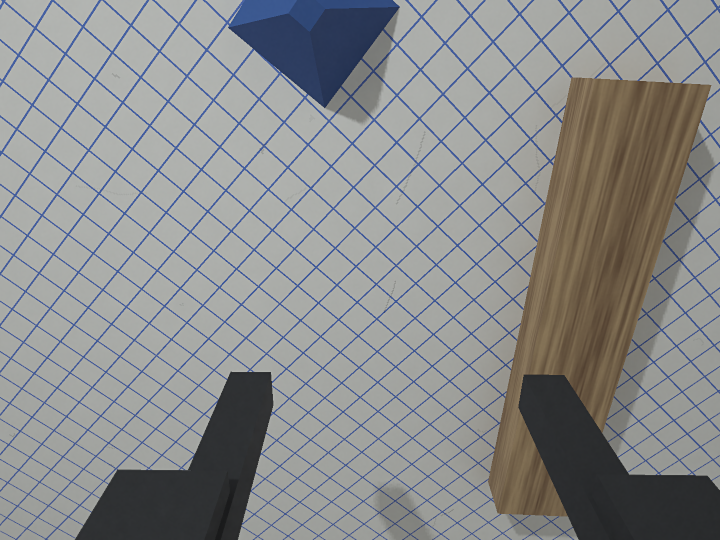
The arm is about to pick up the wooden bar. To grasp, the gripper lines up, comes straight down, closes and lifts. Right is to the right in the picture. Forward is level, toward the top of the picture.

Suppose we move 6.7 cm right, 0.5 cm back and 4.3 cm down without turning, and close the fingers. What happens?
It's held firmly, and lifts cleanly.

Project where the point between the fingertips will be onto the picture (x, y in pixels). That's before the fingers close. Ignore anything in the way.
(574, 326)

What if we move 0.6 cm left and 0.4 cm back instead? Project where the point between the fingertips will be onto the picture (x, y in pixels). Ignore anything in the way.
(373, 398)

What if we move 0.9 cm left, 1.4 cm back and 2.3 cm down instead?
(364, 378)
